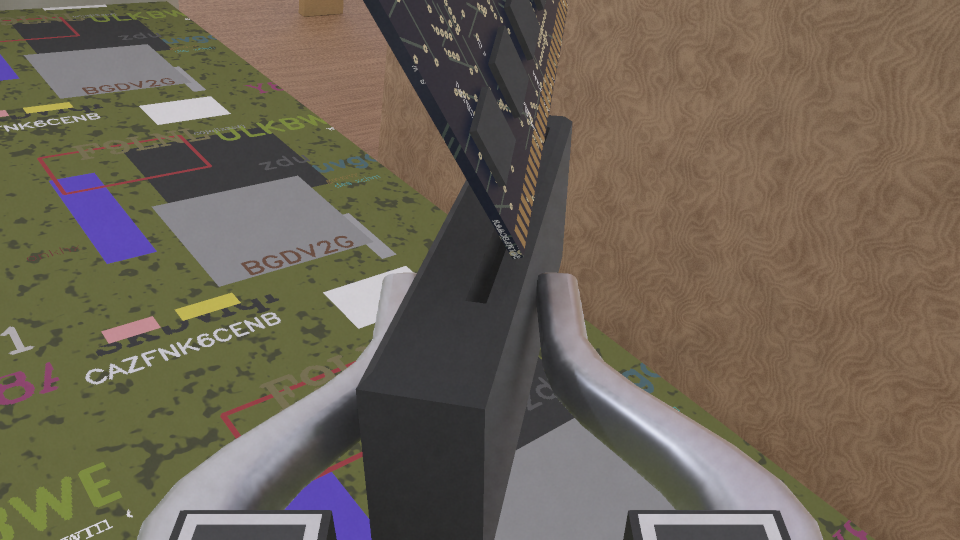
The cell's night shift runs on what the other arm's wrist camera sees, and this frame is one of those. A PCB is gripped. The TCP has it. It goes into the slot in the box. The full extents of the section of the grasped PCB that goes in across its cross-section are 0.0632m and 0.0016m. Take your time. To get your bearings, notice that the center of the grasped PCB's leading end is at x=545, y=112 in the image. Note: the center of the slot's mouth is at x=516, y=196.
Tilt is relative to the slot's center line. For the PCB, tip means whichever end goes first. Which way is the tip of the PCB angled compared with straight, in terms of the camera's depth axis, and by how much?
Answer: Away from the camera, 14°

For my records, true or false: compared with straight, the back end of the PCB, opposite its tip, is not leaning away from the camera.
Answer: True

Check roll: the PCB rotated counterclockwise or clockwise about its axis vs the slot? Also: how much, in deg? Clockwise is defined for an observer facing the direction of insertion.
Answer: 1 degree clockwise

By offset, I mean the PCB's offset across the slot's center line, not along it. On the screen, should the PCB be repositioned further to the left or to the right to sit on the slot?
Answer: It should be repositioned further to the left.

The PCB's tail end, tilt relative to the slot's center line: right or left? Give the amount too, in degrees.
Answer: 23 degrees left
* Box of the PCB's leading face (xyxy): [514, 9, 568, 254]
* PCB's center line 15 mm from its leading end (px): x=509, y=33
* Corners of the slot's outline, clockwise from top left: x=536, y=126, x=550, y=127, x=486, y=303, x=465, y=300
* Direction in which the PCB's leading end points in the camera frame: [0.41, 0.64, 0.65]
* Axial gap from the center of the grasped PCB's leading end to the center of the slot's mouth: 15.4 mm
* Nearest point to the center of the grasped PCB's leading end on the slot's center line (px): x=519, y=111
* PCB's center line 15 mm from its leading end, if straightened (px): x=550, y=17
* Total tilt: 27 degrees
